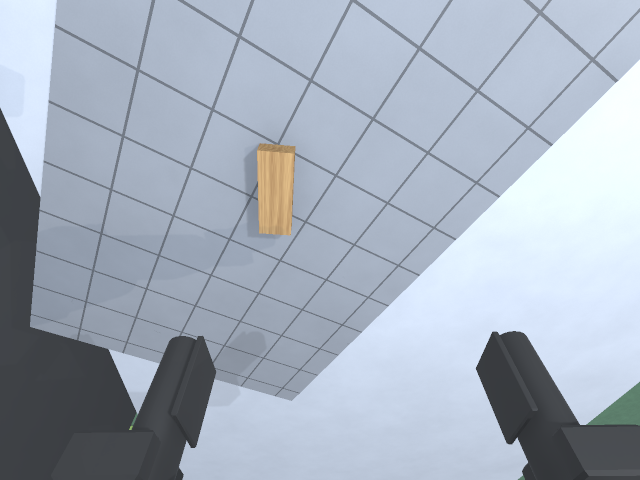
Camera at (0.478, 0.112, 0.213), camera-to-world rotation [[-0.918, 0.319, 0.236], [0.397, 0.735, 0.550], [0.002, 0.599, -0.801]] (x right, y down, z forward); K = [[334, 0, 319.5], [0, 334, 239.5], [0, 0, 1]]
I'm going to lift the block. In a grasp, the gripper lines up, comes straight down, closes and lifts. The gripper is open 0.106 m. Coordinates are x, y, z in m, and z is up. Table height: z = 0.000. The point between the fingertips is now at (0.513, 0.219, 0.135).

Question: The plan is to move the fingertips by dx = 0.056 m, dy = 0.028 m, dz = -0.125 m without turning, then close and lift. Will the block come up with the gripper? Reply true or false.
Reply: false

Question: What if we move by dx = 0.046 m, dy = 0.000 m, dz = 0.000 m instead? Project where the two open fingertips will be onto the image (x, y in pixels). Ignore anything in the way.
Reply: (119, 380) and (369, 376)

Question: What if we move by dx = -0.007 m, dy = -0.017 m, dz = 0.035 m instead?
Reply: (162, 426) and (554, 422)

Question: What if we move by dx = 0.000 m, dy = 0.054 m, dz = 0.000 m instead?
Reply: (275, 415) and (497, 413)

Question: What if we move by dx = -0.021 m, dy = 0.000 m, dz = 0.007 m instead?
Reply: (254, 357) and (551, 353)

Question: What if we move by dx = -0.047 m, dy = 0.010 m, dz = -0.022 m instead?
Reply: (328, 296) and (579, 292)

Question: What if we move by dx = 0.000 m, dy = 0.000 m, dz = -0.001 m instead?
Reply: (211, 352) and (482, 348)
